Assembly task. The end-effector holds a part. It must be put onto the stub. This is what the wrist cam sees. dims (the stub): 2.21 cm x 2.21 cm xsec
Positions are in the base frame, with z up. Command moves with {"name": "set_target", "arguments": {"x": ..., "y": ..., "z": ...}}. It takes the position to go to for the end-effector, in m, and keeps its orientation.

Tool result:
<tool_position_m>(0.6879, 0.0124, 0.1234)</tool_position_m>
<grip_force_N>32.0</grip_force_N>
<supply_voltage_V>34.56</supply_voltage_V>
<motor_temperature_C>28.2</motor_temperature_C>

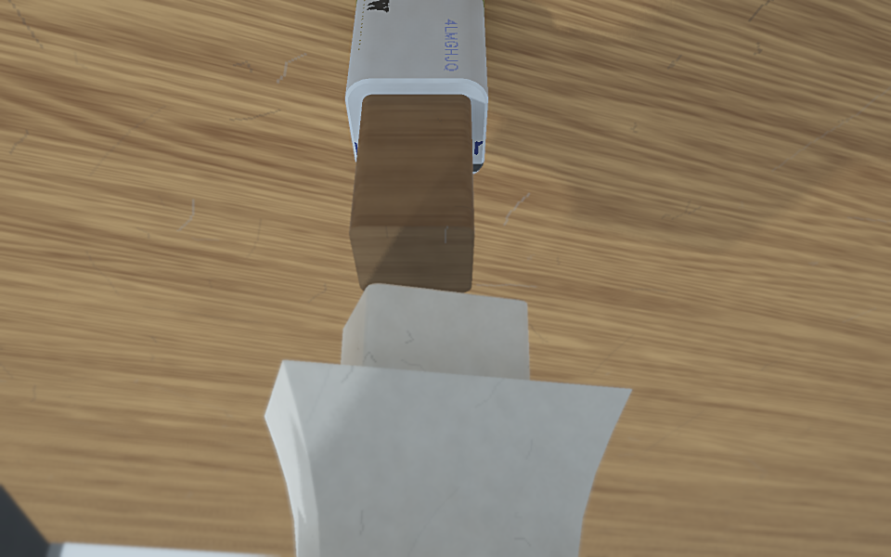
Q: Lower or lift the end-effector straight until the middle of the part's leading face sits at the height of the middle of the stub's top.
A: {"name": "set_target", "arguments": {"x": 0.6879, "y": 0.0124, "z": 0.1114}}
